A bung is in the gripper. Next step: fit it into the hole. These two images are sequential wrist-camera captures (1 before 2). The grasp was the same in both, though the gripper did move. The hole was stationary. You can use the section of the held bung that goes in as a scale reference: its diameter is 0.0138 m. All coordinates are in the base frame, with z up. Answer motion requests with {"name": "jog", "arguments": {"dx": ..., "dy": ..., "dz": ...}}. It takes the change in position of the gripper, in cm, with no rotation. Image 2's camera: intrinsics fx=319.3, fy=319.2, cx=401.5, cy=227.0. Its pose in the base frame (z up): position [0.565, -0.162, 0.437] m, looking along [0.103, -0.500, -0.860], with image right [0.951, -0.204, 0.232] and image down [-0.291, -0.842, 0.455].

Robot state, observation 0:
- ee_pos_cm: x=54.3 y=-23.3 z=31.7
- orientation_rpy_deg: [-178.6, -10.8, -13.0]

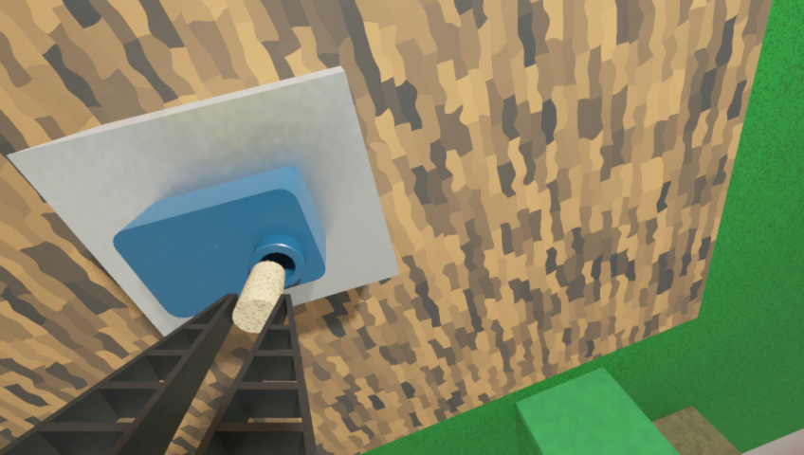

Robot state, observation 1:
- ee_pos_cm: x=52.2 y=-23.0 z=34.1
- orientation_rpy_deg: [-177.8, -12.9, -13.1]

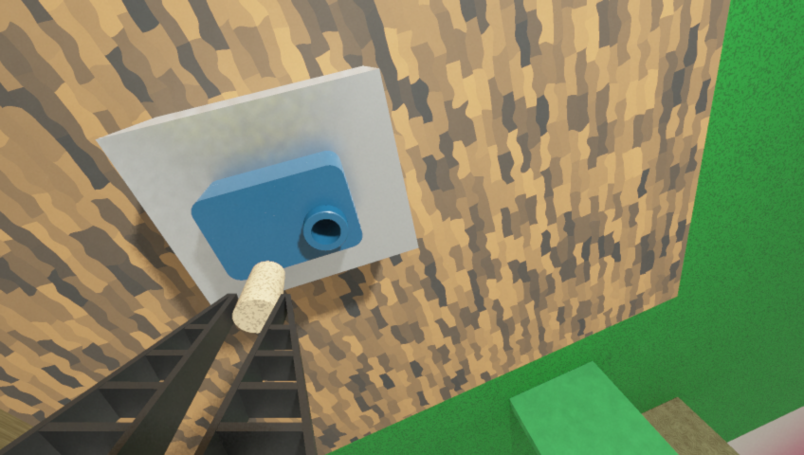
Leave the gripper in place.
{"name": "jog", "arguments": {"dx": 0.0, "dy": 0.0, "dz": 0.0}}
